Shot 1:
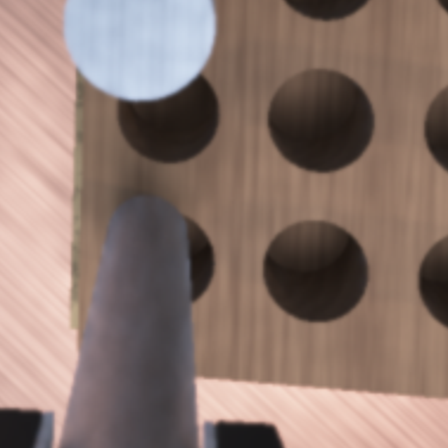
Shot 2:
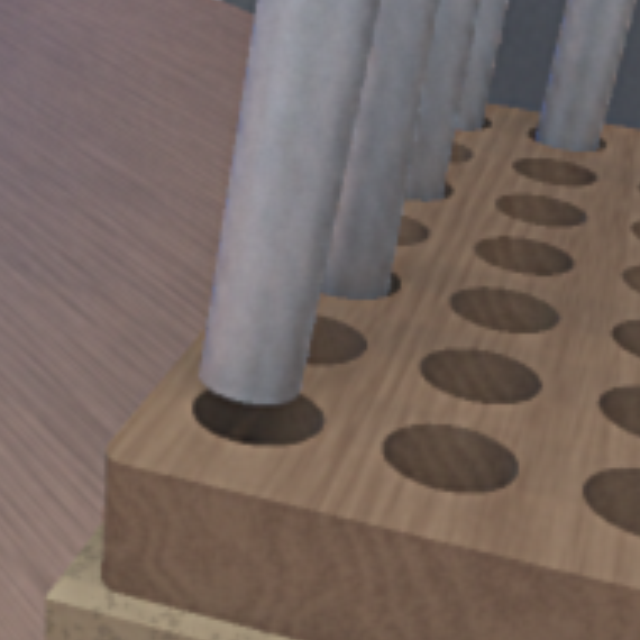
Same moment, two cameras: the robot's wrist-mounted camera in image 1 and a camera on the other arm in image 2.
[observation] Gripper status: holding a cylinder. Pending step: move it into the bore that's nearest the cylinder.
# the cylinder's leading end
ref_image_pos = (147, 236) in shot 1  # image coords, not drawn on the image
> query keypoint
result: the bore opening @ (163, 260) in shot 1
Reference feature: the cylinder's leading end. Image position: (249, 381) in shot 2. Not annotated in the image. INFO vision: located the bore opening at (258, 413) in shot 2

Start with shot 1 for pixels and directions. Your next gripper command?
Swing the cylinder's tail end 2 deg left and 5 deg farther from the camera, pivoting on its tip. Move the cylinder 4.0 mm right and 5.2 mm farther from the camera. Then guide it straight in.
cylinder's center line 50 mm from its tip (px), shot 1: (135, 375)
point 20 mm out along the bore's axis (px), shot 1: (156, 314)
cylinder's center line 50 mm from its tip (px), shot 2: (312, 36)
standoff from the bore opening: 2.0 mm
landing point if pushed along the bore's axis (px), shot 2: (248, 393)
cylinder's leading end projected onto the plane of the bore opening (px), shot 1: (148, 231)
